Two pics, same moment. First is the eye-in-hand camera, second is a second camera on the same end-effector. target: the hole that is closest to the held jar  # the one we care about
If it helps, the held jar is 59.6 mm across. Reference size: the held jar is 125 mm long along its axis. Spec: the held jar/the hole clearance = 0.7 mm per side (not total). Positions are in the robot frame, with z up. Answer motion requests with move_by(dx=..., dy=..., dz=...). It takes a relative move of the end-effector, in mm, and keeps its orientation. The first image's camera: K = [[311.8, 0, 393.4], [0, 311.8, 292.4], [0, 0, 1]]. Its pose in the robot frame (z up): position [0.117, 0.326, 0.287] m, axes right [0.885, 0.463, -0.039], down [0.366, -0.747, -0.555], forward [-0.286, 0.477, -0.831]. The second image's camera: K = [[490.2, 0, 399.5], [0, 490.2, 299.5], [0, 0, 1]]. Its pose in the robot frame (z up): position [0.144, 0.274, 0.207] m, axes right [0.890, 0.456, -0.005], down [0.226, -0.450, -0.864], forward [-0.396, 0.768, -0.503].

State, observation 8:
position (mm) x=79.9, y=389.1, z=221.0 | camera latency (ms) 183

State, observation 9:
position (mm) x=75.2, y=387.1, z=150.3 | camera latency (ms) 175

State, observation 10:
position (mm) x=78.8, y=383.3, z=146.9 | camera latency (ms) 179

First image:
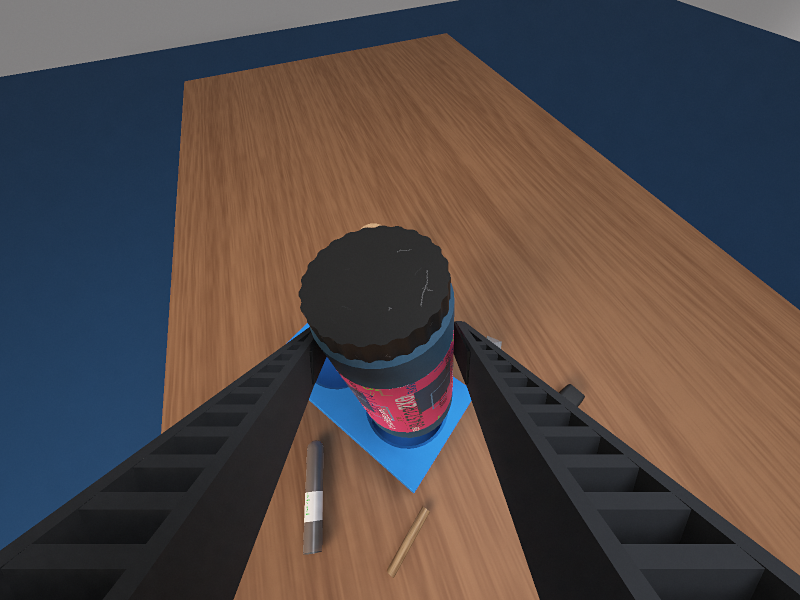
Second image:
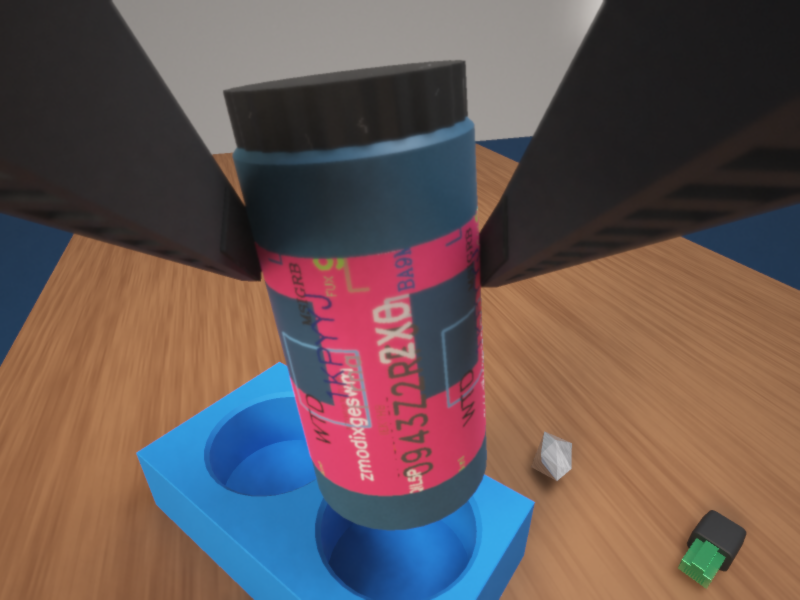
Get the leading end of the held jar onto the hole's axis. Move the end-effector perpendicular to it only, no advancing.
move_by(dx=-1.8, dy=0.7, dz=0.0)

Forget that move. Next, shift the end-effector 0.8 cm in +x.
move_by(dx=8.0, dy=0.0, dz=0.0)
